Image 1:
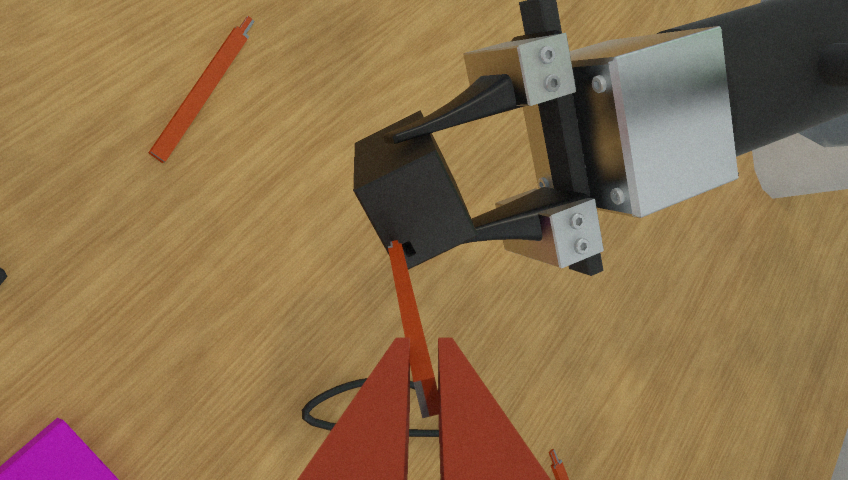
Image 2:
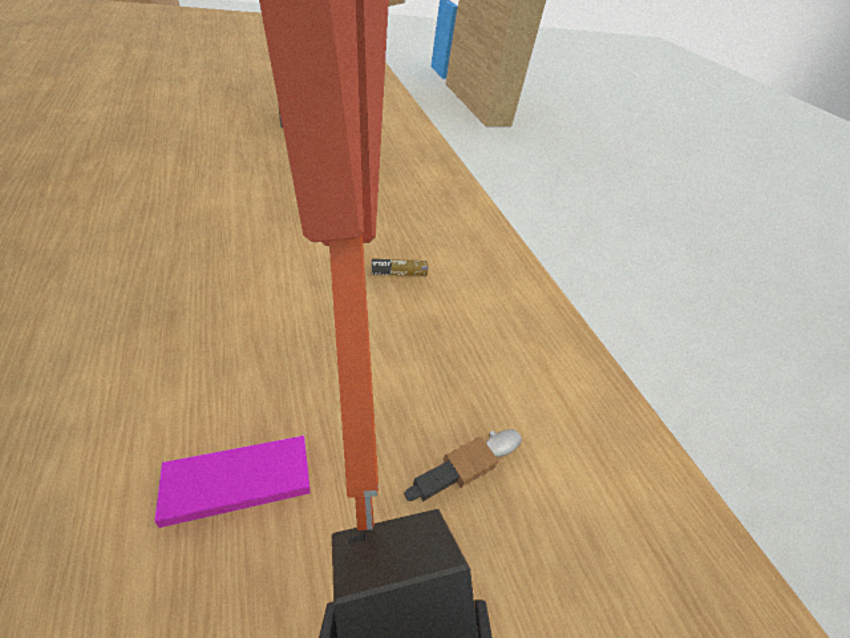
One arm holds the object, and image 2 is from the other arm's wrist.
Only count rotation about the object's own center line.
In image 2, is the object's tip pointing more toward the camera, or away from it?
Away
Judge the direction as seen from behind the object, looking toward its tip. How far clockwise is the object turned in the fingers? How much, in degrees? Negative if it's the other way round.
-12
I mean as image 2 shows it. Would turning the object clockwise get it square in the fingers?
Yes
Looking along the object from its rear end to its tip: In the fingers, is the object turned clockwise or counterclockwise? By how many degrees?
Counterclockwise, 12°
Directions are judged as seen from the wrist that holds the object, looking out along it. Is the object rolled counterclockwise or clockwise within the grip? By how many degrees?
Counterclockwise, 12°
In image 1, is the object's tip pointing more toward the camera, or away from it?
Away
